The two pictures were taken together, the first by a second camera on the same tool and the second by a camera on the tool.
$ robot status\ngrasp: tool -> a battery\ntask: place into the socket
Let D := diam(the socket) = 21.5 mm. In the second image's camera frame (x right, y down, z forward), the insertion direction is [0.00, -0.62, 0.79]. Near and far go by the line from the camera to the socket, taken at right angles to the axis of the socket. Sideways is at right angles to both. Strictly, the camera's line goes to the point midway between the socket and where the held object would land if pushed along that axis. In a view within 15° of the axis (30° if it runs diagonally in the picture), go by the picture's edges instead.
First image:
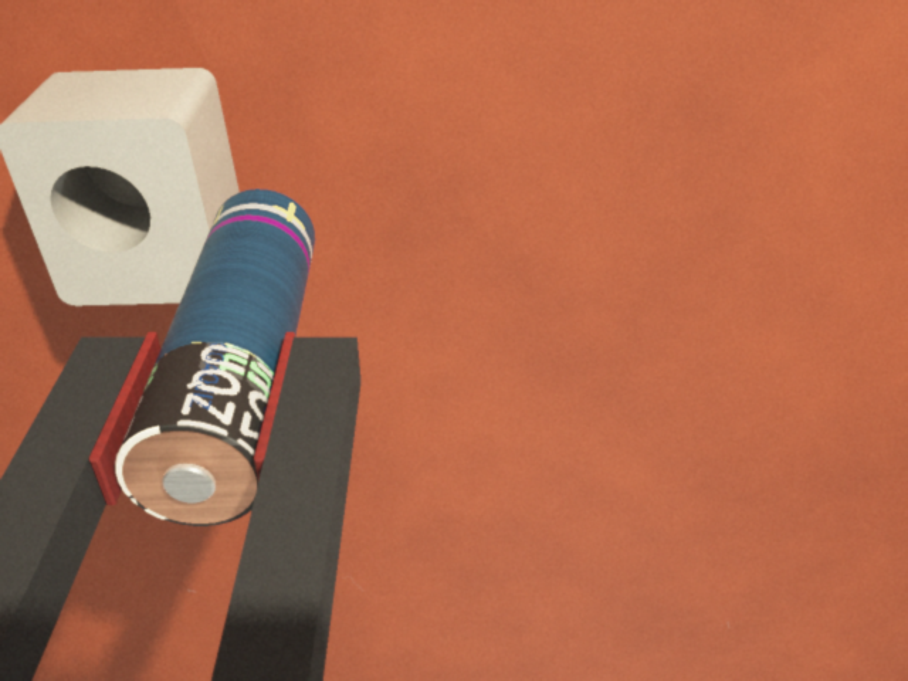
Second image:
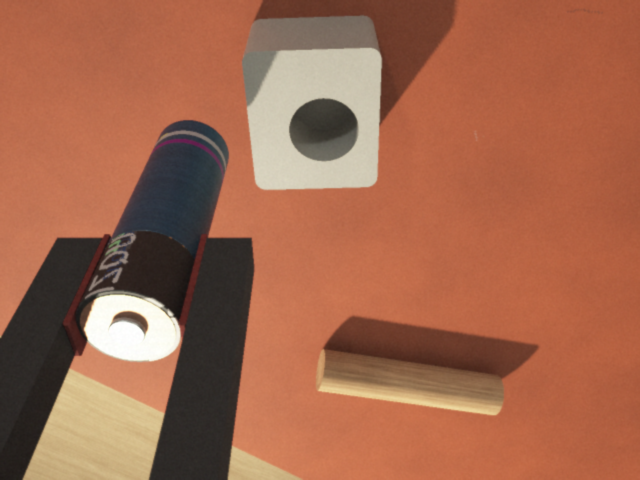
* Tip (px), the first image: (265, 233)
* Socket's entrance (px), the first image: (101, 210)
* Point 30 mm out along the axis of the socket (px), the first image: (49, 287)
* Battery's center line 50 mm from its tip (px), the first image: (217, 388)
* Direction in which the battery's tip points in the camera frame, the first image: [-0.02, -0.61, 0.79]
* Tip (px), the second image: (193, 151)
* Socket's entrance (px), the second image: (323, 130)
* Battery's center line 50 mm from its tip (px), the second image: (152, 263)
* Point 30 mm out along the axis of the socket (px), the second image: (325, 183)
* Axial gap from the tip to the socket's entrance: 11.2 mm
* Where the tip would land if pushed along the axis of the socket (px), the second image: (199, 133)
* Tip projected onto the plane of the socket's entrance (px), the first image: (274, 207)

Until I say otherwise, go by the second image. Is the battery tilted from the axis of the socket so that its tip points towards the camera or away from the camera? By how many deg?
Towards, 1°

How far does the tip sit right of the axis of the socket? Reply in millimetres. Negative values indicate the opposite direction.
-37.5

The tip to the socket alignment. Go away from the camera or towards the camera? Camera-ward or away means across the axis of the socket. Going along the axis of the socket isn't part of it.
Towards

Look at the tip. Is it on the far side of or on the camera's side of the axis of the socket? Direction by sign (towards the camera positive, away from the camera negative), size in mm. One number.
-8.4
